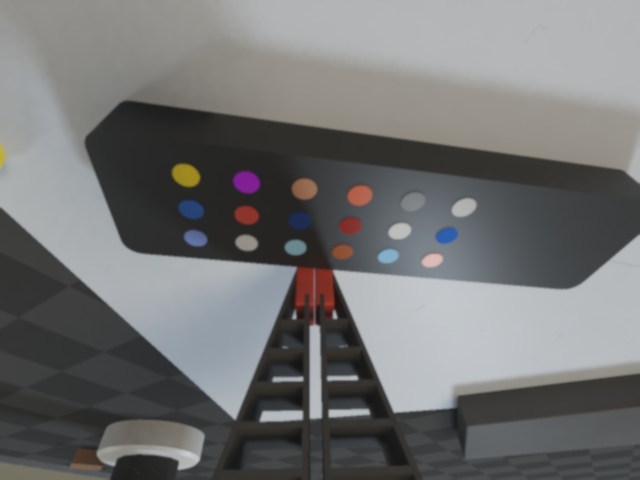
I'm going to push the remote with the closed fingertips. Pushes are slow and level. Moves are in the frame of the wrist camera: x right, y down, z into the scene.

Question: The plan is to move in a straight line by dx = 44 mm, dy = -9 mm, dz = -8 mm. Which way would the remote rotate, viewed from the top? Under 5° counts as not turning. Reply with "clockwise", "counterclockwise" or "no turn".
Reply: counterclockwise
